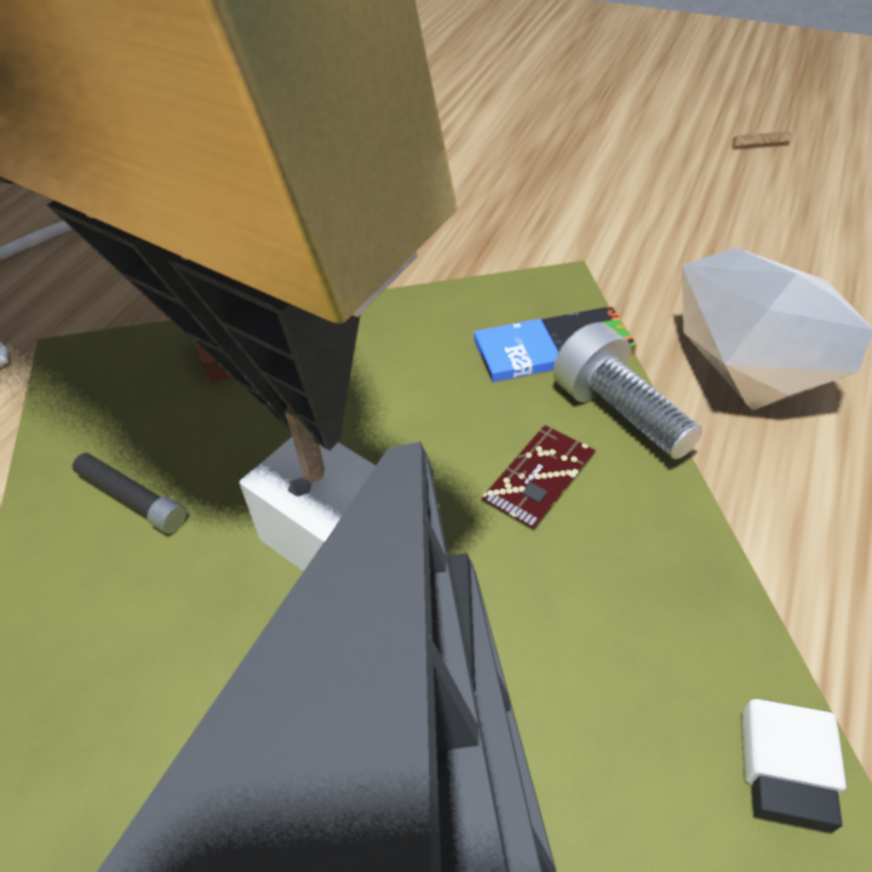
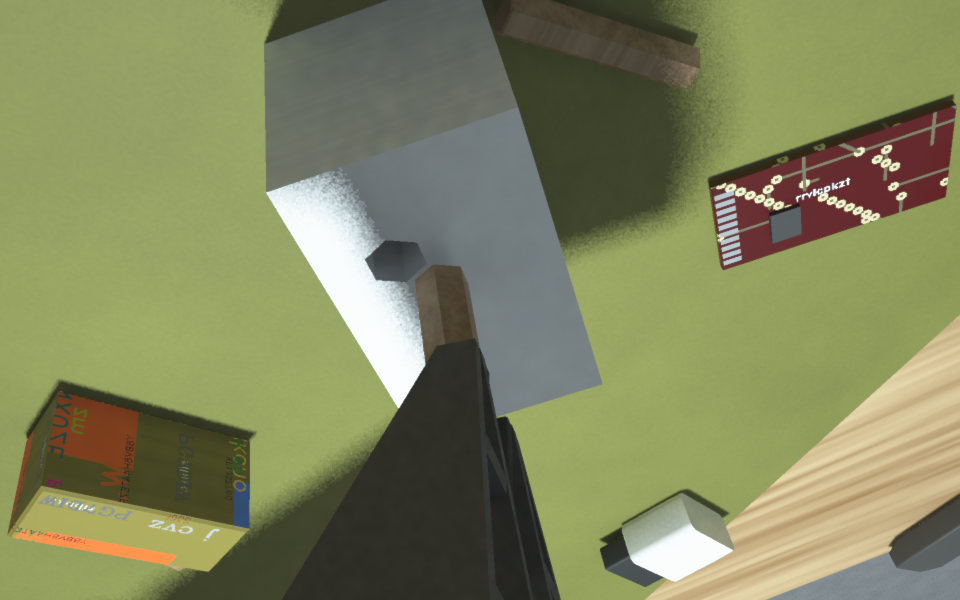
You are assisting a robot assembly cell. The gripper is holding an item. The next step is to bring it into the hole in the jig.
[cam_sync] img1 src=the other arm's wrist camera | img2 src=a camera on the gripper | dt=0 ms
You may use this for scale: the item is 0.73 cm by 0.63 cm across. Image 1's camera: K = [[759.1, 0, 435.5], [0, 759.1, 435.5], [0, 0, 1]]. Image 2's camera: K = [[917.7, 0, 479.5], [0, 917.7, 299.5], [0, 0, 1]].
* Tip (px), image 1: (314, 473)
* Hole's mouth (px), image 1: (299, 487)
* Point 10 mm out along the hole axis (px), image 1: (294, 467)
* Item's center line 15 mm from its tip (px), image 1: (307, 445)
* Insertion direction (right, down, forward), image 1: [0.03, 0.66, 0.75]
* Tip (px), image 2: (441, 280)
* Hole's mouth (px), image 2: (396, 261)
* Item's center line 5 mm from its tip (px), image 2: (445, 308)
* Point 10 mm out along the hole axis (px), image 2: (404, 316)
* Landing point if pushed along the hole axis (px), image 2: (437, 261)
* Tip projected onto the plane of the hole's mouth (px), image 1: (316, 480)
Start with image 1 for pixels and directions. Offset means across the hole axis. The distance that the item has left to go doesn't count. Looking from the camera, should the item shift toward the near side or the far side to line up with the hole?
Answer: Near side
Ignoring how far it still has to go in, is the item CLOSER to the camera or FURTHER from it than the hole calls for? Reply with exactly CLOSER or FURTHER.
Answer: FURTHER
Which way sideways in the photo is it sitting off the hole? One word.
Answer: right
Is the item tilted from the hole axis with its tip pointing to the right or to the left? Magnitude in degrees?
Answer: Right, 1 degree
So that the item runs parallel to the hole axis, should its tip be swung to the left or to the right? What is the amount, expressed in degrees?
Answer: Left, 1 degree
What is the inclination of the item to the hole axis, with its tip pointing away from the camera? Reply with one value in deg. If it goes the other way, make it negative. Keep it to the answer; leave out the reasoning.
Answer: 3
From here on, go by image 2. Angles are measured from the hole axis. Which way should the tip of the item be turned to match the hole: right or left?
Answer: Left
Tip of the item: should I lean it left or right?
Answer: Left.
